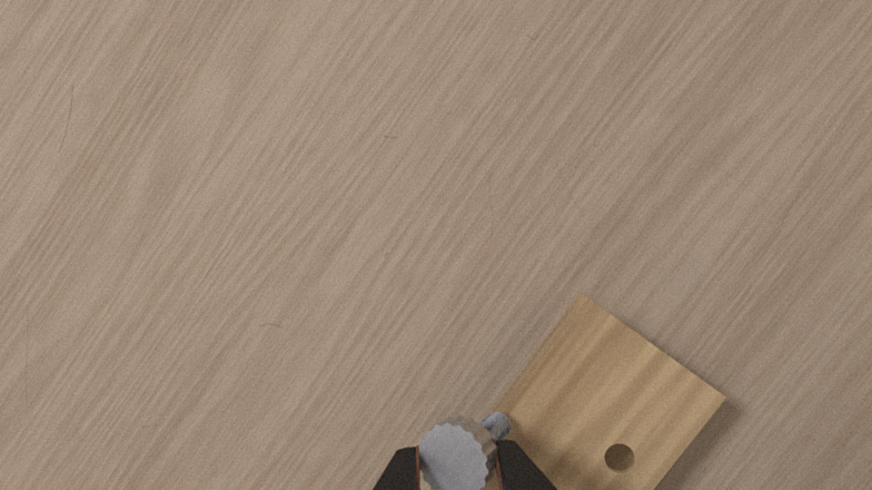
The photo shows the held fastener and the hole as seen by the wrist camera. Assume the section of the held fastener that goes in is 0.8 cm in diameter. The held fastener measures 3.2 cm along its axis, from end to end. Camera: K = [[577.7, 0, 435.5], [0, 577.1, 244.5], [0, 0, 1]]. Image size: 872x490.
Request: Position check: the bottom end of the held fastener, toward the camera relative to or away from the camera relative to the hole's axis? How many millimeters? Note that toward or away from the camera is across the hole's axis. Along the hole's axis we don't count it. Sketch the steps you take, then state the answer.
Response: Tip at (498, 424), hole at (619, 458)
Gap along the axis ≈ 2.8 mm
Pushed straight in, it lands at (498, 421)
Its miss has a component of 58.9 px toward the camera
Scale that way ≈ 3.42 px/mm
Offset = 58.9 / 3.42 = 17.2 mm
So: toward, 17.2 mm
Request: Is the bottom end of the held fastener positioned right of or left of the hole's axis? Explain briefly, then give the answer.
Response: Tip at (498, 424), hole at (619, 458)
Gap along the axis ≈ 2.8 mm
Pushed straight in, it lands at (498, 421)
Its miss has a component of 108.7 px left
Scale that way ≈ 3.44 px/mm
Offset = 108.7 / 3.44 = 31.6 mm
So: left
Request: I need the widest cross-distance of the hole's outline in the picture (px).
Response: 31 px
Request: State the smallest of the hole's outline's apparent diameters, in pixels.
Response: 29 px
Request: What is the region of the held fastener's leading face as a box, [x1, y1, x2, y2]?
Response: [486, 411, 511, 437]
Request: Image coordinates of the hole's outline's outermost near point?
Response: (616, 443)
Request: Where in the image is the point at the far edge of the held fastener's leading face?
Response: (501, 437)
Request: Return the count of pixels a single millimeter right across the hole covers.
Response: 3.5
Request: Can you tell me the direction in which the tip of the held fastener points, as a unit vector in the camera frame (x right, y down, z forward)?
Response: [0.46, -0.01, 0.89]
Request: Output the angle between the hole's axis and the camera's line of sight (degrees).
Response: 23°
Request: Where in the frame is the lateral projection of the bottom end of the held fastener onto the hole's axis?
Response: (621, 461)
